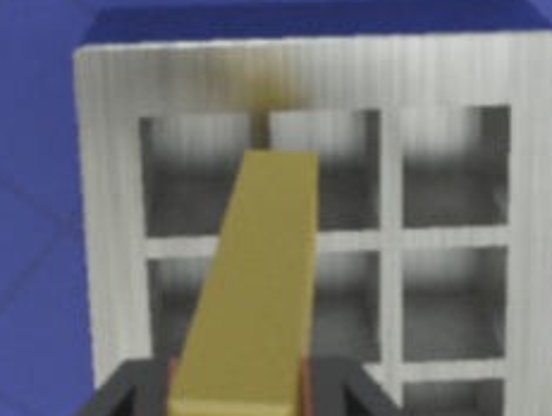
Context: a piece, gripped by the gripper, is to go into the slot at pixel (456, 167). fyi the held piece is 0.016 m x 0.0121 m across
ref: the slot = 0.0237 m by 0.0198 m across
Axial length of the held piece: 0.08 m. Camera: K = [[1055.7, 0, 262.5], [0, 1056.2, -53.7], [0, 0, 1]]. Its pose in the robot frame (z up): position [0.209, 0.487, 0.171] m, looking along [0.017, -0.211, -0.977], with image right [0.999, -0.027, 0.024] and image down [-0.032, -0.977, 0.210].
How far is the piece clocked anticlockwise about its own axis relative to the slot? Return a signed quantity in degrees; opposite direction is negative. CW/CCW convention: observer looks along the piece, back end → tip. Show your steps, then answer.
Across its tip, its midline runs from (251, 193) to (312, 195)
Matched to the slot, that would run from (251, 194) to (312, 195)
So it's rolled about 2° clockwise
Final answer: -2
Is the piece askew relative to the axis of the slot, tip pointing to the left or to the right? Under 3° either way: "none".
Right
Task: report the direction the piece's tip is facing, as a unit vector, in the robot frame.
[0.10, -0.10, -0.99]
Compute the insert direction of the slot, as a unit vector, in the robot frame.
[0.00, 0.00, -1.00]
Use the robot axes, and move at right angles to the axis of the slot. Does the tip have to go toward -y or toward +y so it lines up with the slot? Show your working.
Move to the right ≈ 30.8 mm, along [0.97, 0.25, 0.00]
Move further from the camera ≈ 8.8 mm, along [0.25, -0.97, 0.00]
y: 30.8 × 0.25 + 8.8 × -0.97 = -0.8 mm
Final answer: -y
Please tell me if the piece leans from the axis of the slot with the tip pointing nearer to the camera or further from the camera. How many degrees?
Further, 7°
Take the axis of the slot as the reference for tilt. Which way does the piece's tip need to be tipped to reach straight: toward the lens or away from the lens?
Toward the lens, by 7°.
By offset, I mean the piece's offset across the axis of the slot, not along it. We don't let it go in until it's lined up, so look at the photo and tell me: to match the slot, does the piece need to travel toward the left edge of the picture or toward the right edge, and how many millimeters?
Toward the right edge, 30.8 mm
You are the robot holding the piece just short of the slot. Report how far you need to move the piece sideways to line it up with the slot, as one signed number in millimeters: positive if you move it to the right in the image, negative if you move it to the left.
+30.8 mm
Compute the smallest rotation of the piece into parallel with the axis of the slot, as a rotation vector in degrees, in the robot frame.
[6, 6, 0]
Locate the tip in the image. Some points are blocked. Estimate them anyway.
(281, 194)
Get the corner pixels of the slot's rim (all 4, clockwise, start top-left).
(401, 107), (511, 104), (509, 226), (401, 229)
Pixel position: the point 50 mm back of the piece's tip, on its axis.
(256, 335)
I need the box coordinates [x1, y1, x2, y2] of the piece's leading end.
[251, 153, 312, 236]
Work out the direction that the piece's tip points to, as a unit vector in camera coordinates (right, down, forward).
[0.08, -0.12, 0.99]
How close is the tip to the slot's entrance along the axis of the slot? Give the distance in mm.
10.1 mm
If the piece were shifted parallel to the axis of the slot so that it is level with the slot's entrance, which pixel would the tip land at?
(279, 170)
